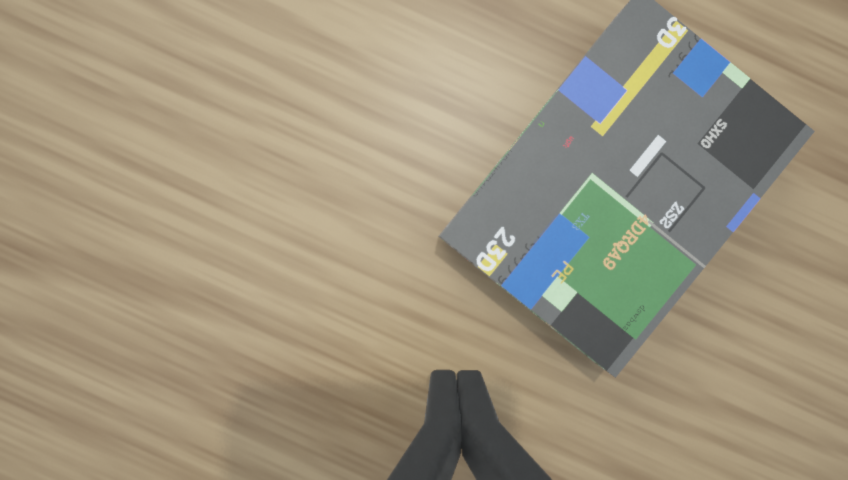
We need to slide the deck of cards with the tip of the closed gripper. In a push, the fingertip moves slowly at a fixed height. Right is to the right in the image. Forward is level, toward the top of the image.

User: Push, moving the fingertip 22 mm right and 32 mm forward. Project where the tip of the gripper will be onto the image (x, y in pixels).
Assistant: [534, 274]

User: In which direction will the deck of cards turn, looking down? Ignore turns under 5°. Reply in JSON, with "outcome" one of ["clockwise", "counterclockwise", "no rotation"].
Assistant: {"outcome": "no rotation"}
